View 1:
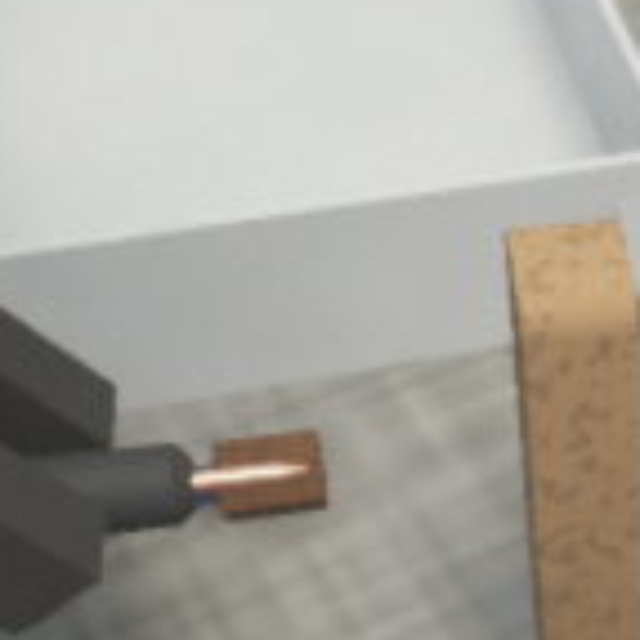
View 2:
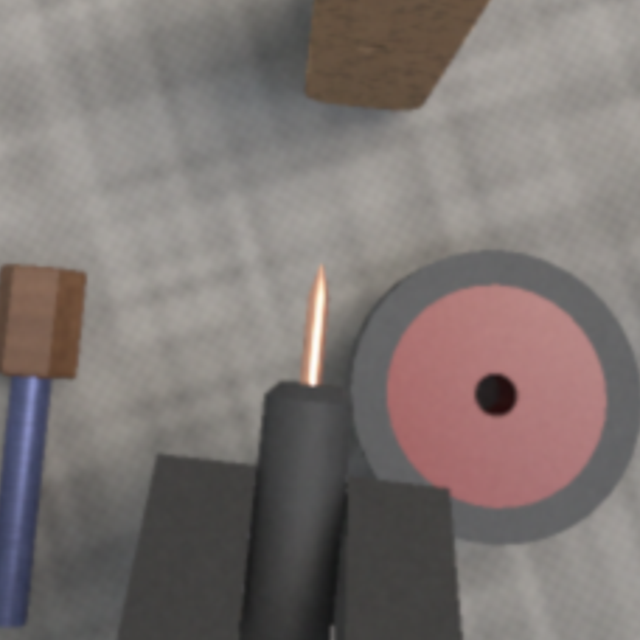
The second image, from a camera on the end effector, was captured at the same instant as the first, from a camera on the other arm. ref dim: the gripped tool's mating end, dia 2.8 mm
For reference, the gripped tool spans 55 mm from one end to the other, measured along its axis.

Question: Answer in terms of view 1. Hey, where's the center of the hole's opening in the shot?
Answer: (524, 463)

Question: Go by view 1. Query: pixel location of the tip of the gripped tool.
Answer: (307, 469)

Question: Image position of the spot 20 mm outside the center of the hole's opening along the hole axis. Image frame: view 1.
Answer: (379, 480)

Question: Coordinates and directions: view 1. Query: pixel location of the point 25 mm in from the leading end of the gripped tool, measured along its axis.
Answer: (118, 490)

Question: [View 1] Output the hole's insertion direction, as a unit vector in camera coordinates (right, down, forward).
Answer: [0.98, -0.11, 0.16]

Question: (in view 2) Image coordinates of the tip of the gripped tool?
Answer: (321, 265)

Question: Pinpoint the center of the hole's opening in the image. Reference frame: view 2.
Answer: (370, 47)

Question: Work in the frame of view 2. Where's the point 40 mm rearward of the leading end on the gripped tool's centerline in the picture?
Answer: (290, 584)

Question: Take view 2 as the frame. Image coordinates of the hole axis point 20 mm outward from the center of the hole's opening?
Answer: (356, 195)

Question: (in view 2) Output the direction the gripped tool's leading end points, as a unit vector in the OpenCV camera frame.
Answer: [0.11, -0.98, 0.17]

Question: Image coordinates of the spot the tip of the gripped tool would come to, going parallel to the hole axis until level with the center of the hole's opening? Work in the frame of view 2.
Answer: (343, 45)

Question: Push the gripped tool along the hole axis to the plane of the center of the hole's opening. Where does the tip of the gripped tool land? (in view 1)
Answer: (522, 445)

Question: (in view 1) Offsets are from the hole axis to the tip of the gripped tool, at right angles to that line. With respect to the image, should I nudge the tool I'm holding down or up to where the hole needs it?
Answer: down

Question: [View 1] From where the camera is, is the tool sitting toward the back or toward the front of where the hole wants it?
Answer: back

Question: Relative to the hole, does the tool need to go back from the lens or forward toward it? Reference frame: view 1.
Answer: Forward toward the lens, 3 mm.

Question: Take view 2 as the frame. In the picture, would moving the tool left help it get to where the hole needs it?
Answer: No

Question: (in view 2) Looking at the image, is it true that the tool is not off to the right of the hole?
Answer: Yes
